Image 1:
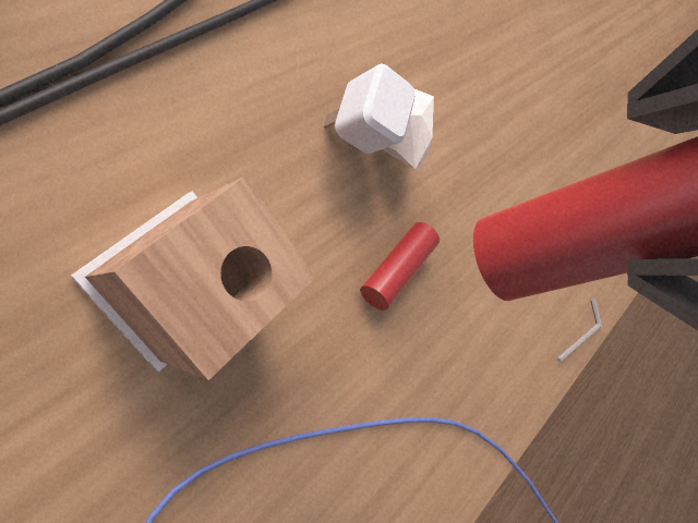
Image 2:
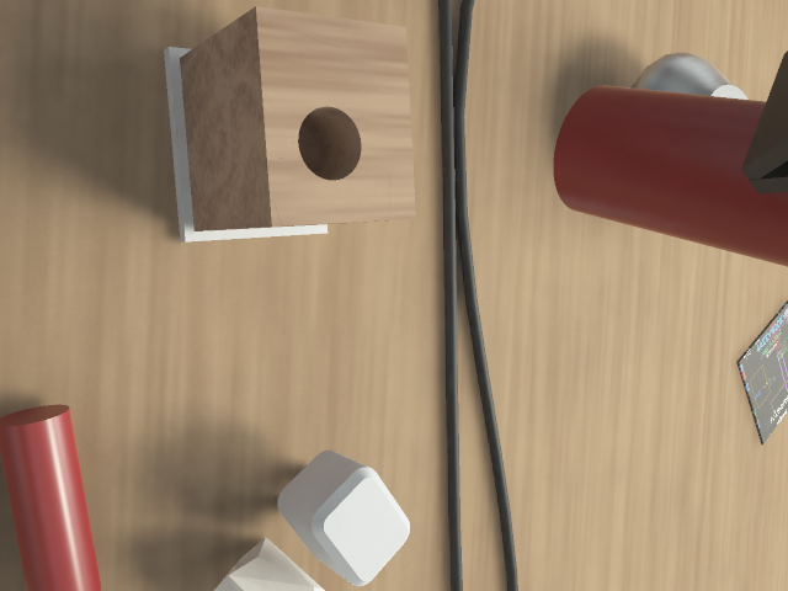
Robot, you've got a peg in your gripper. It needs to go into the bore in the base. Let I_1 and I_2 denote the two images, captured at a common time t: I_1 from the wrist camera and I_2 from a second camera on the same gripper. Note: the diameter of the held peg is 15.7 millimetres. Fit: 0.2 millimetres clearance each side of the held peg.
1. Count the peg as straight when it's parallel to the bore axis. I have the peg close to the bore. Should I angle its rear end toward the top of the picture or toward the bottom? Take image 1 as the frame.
Bottom
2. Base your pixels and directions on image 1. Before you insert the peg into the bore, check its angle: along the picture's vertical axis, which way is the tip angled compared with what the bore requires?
Down
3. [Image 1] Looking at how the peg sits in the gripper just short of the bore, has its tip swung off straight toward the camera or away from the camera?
Its tip has swung 10° toward the camera.
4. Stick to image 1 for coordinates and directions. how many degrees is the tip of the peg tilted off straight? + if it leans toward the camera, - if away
+10°
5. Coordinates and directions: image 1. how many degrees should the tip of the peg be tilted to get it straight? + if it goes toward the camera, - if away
-10°
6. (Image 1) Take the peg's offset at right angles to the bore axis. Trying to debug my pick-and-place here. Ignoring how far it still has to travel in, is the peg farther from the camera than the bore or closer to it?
Farther
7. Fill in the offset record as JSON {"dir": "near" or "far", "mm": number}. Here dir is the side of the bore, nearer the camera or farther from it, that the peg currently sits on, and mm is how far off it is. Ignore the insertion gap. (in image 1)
{"dir": "far", "mm": 13}
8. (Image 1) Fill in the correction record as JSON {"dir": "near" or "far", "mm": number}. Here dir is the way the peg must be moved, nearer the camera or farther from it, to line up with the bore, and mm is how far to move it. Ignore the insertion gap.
{"dir": "near", "mm": 13}
